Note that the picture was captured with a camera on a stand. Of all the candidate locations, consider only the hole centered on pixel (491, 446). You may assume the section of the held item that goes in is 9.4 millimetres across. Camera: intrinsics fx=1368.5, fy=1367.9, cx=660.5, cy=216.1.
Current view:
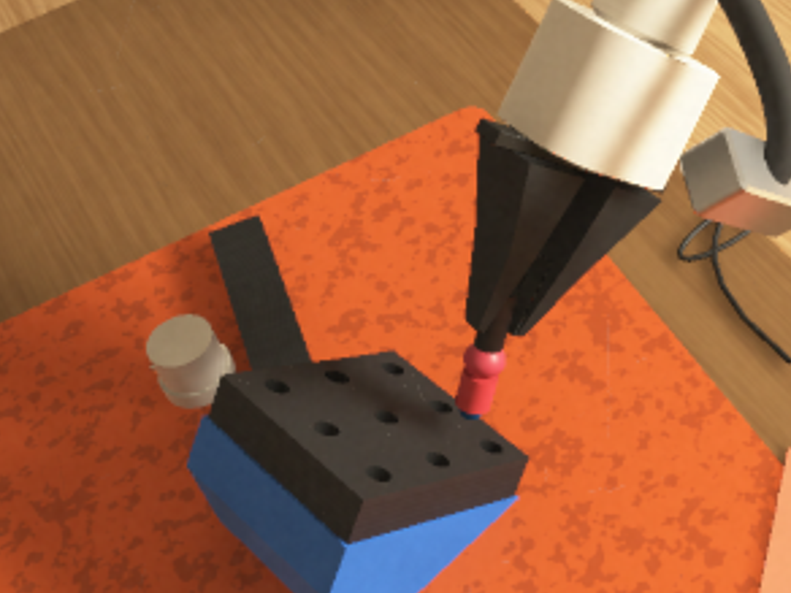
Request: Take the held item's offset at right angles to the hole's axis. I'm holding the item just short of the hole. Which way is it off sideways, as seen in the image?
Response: Left.
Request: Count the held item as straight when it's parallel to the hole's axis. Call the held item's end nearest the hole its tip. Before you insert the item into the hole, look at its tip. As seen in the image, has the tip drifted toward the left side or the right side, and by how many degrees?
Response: The right side, 5 degrees
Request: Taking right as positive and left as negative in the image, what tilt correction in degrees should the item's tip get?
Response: -5°
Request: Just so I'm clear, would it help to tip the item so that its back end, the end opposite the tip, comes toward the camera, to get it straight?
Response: No
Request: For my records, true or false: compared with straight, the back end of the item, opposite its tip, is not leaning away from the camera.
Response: True
